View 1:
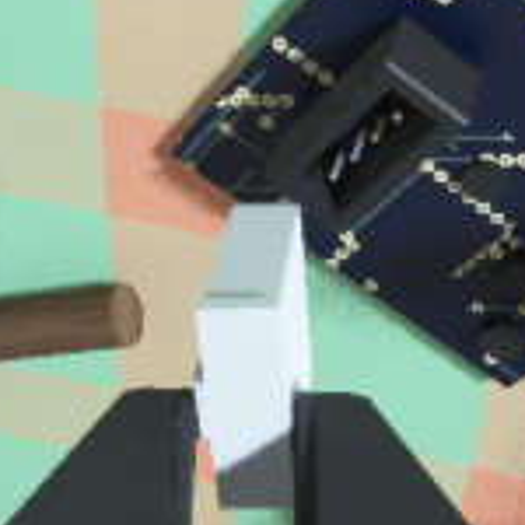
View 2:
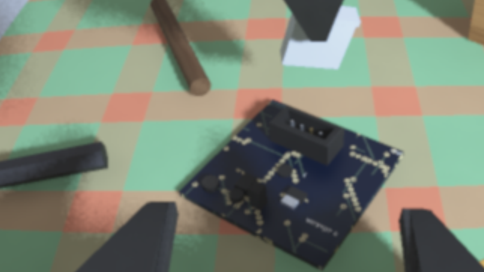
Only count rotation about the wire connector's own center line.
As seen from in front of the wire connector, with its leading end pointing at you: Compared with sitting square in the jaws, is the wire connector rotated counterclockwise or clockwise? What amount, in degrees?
clockwise, 6.3°
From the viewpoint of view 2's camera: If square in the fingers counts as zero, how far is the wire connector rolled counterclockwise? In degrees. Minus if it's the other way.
+6.3
